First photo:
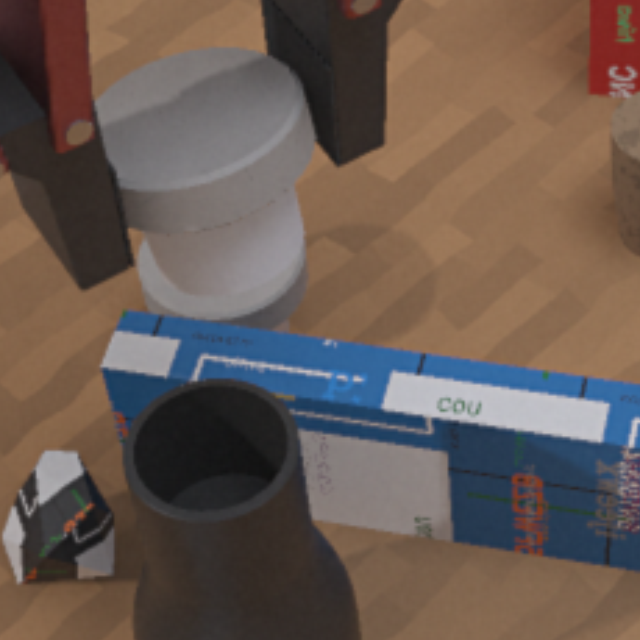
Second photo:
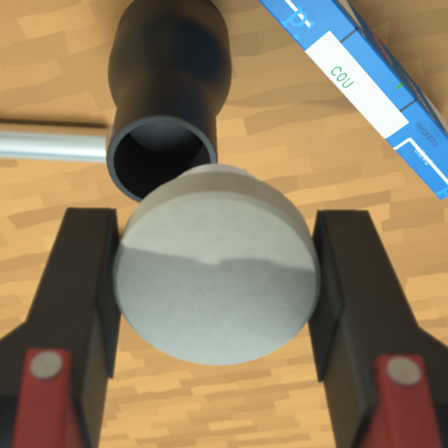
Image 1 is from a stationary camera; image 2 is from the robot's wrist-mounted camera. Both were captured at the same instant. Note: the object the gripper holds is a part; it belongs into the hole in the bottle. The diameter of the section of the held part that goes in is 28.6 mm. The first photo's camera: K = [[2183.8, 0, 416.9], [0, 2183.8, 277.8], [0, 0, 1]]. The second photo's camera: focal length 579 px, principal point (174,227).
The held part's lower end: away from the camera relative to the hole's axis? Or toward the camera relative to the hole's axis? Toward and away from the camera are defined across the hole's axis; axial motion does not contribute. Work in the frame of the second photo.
toward
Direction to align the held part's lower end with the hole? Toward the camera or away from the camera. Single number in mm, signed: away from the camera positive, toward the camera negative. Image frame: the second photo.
11
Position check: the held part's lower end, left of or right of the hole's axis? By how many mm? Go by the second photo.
15 mm right
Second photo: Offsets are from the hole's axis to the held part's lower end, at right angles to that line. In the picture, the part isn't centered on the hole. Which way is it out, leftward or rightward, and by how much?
Rightward, 15 mm
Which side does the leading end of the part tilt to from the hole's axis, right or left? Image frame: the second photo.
right
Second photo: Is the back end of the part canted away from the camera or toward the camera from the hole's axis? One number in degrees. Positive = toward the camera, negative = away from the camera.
12
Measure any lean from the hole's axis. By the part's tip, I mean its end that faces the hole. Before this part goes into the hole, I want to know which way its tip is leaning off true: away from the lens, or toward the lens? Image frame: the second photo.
Away from the lens
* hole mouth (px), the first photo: (210,446)
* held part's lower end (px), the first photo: (230,246)
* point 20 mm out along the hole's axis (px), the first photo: (197,381)
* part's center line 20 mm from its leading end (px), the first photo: (202,159)
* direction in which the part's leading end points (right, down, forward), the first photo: [0.19, 0.75, 0.63]
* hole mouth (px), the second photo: (162,164)
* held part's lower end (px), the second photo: (216,216)
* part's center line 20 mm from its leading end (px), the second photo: (215,260)
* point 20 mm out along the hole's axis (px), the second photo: (158,206)
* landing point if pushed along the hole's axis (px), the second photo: (213,134)
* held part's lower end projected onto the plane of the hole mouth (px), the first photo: (252,374)
